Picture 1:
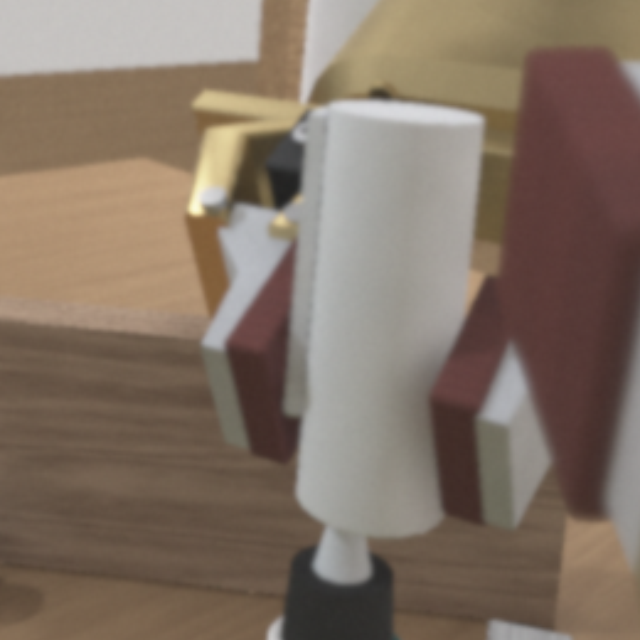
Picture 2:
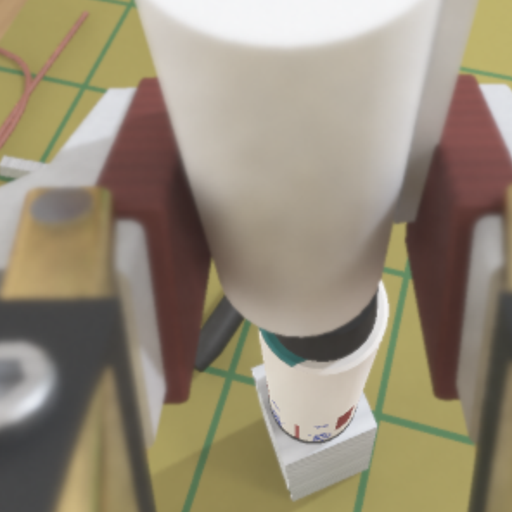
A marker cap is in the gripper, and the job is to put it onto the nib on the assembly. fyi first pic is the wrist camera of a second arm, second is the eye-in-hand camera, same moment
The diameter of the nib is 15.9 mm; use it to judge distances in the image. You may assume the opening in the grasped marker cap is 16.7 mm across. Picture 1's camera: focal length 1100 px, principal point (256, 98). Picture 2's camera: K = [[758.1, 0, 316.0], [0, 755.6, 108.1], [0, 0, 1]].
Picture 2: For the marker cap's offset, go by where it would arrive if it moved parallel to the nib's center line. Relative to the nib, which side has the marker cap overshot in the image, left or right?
Left
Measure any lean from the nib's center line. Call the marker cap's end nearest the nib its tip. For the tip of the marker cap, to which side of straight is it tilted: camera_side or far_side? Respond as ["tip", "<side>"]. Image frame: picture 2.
["tip", "camera_side"]
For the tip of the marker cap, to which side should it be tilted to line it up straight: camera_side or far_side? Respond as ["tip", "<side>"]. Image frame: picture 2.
["tip", "far_side"]
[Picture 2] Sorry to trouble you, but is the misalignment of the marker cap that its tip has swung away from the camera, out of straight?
No
